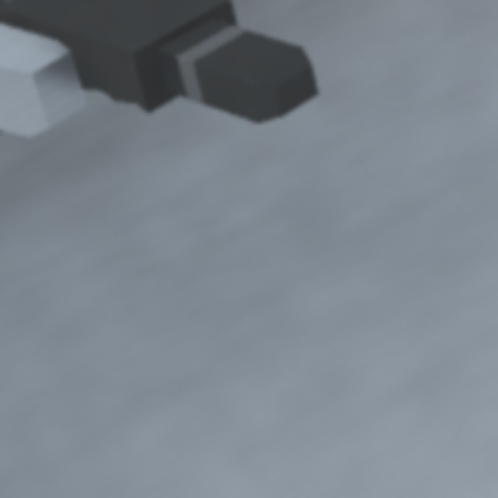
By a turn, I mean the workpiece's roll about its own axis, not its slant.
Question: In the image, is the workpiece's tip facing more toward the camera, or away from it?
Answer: Toward
